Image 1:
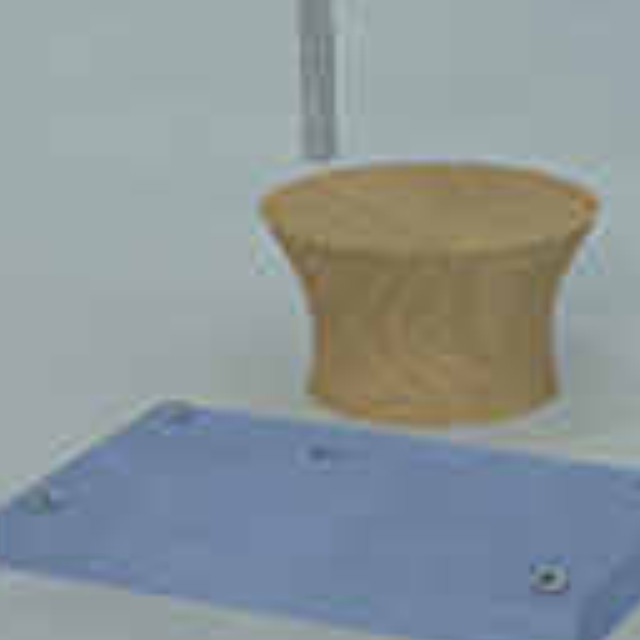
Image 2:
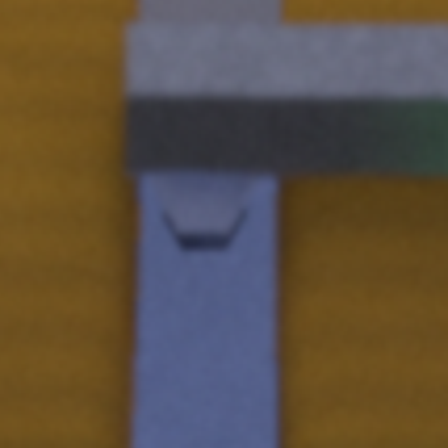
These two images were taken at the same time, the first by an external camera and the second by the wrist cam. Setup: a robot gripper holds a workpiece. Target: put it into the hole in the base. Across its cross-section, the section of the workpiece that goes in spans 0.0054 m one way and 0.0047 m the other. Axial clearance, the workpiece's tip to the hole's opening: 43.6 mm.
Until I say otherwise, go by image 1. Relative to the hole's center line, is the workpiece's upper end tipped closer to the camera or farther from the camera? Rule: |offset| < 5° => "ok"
ok
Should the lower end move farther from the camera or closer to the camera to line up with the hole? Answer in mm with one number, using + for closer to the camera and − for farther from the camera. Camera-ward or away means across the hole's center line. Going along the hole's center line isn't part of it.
-0.1
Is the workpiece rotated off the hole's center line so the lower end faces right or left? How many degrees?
0°
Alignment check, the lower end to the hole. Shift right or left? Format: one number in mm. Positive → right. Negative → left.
0.0
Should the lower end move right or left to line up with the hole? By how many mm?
0.0 mm
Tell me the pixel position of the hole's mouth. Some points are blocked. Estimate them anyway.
[327, 453]
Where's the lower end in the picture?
[319, 158]
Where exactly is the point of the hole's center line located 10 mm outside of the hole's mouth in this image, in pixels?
[325, 386]
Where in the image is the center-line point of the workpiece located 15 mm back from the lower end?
[316, 55]
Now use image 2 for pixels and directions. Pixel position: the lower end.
[203, 185]
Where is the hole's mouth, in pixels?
[204, 212]
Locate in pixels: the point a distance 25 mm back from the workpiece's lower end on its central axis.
[205, 162]
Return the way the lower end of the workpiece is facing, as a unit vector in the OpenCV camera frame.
[-0.02, 0.25, 0.97]
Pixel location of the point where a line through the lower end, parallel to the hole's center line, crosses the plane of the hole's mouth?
[204, 213]
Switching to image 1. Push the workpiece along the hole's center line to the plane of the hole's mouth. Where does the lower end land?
[327, 453]
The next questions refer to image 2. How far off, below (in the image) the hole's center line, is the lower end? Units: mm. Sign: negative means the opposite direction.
0.1
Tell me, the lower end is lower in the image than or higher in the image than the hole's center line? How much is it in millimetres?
0.1 mm lower
